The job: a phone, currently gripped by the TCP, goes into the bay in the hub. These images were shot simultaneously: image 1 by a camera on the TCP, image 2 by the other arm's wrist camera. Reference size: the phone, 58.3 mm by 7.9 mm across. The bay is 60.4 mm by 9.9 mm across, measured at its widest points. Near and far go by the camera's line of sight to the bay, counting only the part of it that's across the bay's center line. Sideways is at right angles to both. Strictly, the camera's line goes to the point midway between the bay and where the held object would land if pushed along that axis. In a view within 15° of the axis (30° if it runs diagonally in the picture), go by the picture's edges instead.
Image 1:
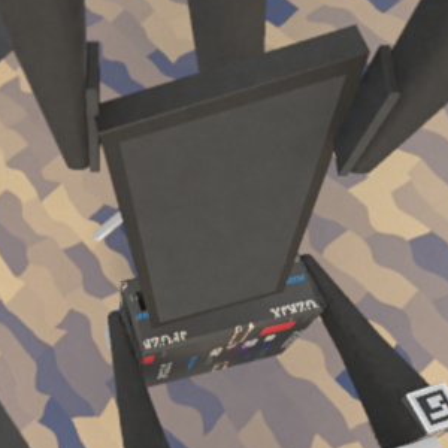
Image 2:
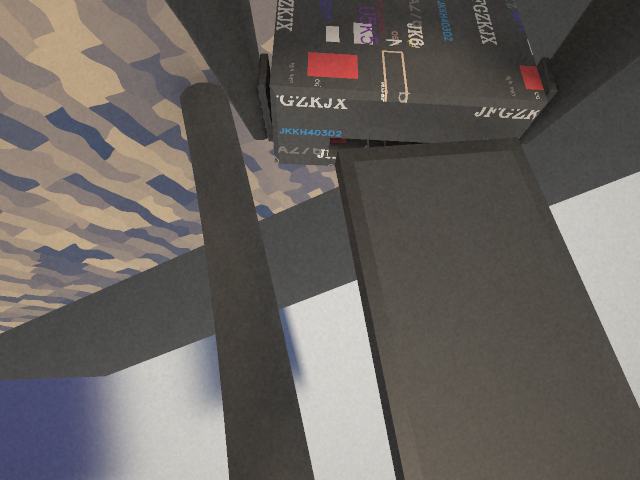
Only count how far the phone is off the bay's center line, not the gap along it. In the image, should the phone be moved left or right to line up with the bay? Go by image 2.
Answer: Left
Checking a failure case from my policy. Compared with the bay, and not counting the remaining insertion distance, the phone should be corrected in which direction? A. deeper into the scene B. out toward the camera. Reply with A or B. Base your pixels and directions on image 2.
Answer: A
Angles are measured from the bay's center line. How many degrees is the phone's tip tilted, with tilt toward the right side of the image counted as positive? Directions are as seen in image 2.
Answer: -8°
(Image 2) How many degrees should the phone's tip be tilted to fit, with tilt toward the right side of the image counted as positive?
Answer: 8°
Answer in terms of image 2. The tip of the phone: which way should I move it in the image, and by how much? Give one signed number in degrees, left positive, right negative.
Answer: -8°
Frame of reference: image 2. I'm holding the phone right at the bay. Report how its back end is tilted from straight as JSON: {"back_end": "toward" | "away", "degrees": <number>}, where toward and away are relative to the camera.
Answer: {"back_end": "away", "degrees": 3}
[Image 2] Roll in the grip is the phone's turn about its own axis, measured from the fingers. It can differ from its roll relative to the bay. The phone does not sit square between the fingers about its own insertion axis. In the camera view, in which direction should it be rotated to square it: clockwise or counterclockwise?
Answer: Clockwise
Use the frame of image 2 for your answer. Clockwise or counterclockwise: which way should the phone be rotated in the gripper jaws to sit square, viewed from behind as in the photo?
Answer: Clockwise
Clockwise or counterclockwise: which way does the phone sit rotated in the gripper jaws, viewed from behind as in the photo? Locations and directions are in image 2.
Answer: Counterclockwise
